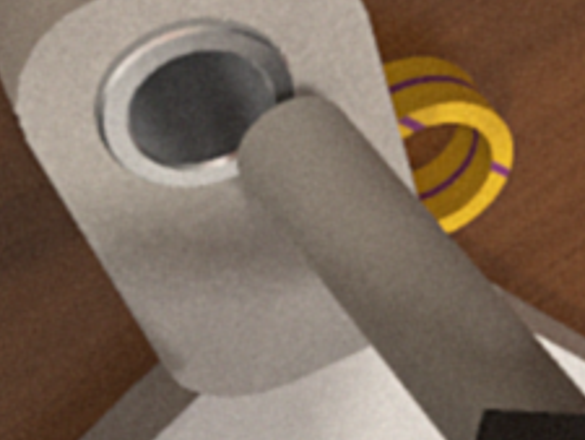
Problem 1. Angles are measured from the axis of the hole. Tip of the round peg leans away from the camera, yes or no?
No
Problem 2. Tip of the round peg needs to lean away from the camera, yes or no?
Yes
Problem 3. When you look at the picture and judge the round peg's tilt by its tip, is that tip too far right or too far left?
The tip is too far left.
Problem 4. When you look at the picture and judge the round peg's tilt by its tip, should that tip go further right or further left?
The tip should go further right.
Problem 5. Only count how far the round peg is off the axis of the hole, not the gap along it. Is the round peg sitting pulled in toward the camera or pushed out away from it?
Pushed out away from the camera, 5.8 mm.
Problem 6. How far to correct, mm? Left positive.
6.1 mm
